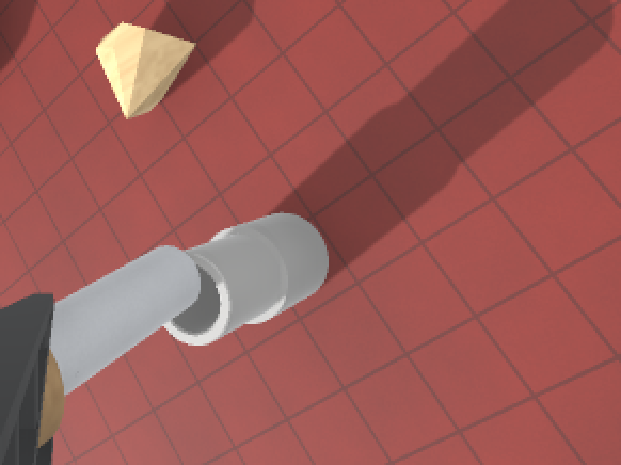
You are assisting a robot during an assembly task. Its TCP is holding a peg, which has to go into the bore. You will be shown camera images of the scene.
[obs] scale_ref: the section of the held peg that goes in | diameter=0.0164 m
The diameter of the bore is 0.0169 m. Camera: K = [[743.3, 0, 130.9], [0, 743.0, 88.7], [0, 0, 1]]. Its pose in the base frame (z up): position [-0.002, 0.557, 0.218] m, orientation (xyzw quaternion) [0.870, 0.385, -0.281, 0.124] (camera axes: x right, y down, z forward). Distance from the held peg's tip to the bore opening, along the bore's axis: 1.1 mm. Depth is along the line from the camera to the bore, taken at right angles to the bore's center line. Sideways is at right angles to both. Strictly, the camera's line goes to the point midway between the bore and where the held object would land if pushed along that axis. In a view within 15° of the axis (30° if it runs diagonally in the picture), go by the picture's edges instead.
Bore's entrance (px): (189, 298)
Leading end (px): (172, 277)
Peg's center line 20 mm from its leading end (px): (127, 305)
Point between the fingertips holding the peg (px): (43, 364)
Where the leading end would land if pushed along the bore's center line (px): (174, 276)
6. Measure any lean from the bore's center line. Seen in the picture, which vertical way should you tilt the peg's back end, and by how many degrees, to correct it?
Up, 6°
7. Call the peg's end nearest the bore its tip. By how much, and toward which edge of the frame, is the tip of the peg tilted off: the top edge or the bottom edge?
6° toward the top edge
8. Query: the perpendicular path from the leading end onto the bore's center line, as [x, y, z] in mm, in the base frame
[6.6, 0.0, 0.0]
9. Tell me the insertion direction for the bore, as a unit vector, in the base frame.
[0.00, 0.00, -1.00]
